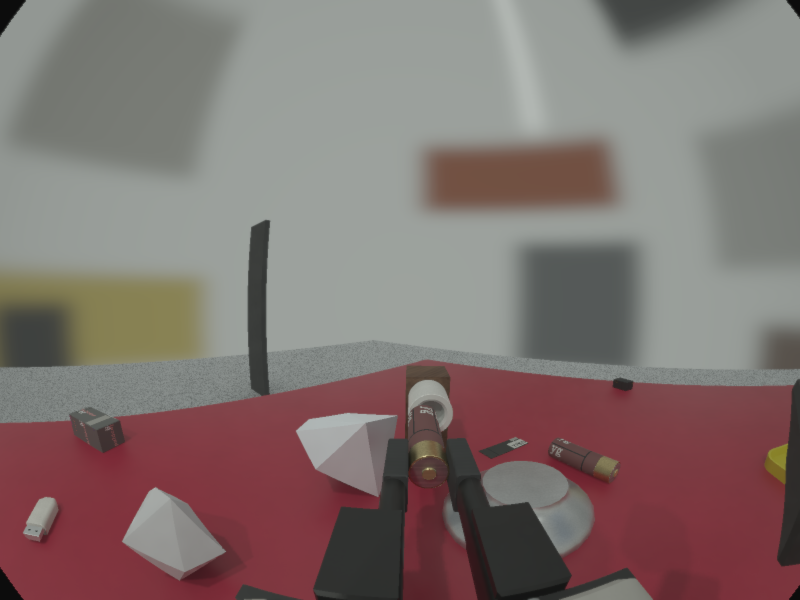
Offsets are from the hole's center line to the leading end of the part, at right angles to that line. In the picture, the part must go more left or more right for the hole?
More right
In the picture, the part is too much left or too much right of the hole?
Too much left
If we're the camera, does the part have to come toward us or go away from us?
away from us
